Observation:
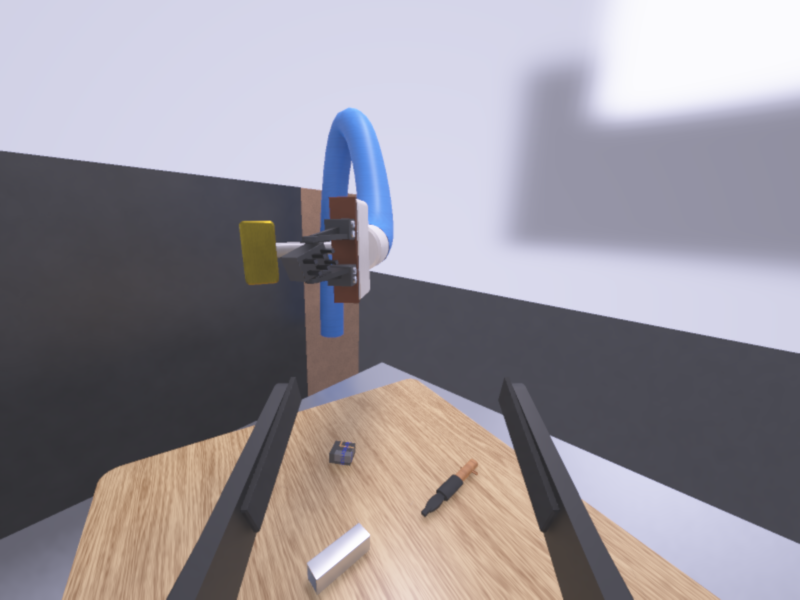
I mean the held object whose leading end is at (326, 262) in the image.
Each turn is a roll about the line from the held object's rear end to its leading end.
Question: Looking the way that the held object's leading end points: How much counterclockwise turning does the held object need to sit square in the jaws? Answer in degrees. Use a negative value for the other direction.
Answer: 20
